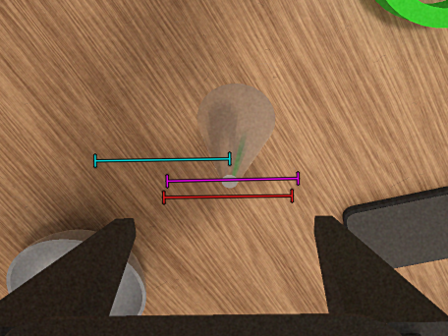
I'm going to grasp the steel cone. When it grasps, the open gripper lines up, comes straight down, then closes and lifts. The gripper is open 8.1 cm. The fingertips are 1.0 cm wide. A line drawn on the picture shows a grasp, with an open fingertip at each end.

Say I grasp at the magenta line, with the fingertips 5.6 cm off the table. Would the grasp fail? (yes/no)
yes
